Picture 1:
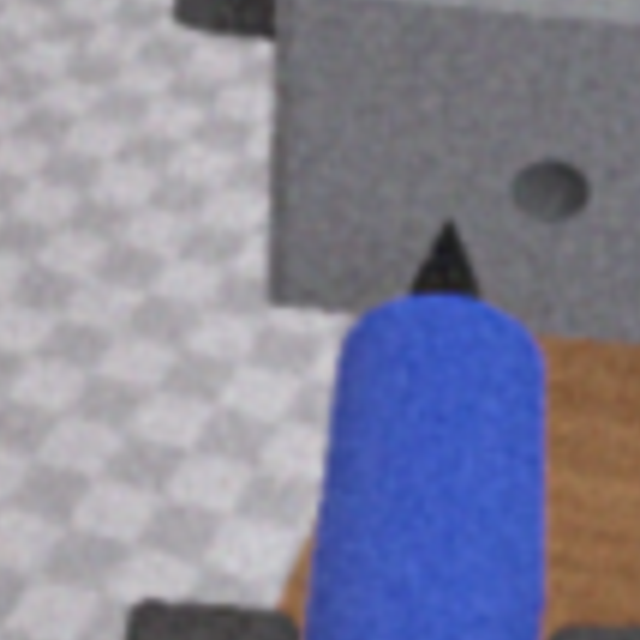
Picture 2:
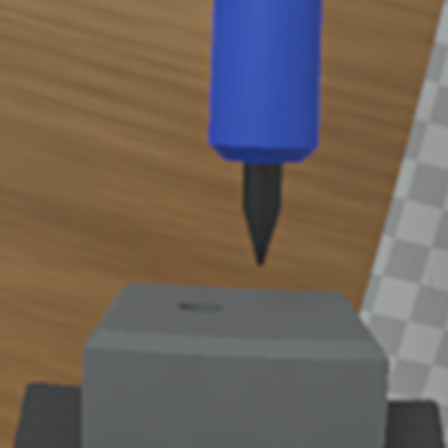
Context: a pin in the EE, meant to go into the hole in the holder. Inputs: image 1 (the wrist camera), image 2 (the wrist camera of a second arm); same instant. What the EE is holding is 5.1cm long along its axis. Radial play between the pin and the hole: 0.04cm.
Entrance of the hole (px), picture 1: (550, 191)
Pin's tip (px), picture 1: (449, 223)
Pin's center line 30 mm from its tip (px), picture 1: (428, 548)
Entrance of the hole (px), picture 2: (200, 307)
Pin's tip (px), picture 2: (260, 266)
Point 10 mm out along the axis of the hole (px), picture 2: (204, 228)
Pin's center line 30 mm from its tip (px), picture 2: (267, 23)
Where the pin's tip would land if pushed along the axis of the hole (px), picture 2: (258, 311)
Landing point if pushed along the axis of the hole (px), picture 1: (454, 172)
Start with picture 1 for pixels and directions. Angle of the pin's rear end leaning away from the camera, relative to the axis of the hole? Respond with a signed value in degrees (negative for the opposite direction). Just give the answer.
0
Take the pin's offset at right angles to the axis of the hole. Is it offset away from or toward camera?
Toward
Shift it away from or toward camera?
Away
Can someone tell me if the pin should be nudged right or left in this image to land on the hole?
It should be nudged right.
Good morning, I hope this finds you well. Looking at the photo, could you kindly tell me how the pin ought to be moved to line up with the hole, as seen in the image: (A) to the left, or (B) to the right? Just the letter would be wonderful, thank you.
B
